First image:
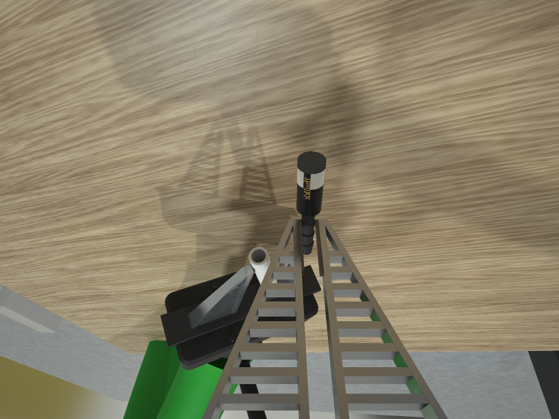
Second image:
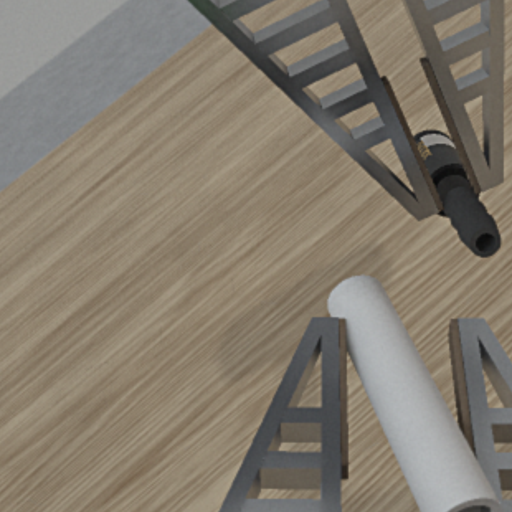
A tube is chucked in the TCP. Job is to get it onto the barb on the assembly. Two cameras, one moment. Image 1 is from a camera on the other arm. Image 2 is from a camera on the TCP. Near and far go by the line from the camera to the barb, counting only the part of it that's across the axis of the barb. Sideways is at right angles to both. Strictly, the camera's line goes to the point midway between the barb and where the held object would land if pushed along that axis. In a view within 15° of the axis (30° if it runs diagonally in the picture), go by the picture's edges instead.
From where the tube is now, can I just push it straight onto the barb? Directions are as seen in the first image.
Not yet. Swing the tube's tail end 4.7° left and 19.4° to the near side, pivoting on its leading end. Move the tube 23.8 mm right and 1.6 mm to the far side. Then slide it straight on.
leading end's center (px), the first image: (258,255)
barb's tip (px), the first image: (306,250)
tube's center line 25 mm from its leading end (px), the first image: (264,272)
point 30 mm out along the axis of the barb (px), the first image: (303,287)
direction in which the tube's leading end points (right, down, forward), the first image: [-0.09, -0.49, -0.86]
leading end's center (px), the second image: (355,297)
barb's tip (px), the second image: (485,242)
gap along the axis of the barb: 1.8 mm
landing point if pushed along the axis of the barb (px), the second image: (354,293)
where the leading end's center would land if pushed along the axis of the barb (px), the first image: (258,253)
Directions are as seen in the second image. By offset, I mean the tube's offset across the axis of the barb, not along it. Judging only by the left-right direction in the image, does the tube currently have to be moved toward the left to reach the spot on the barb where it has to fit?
No
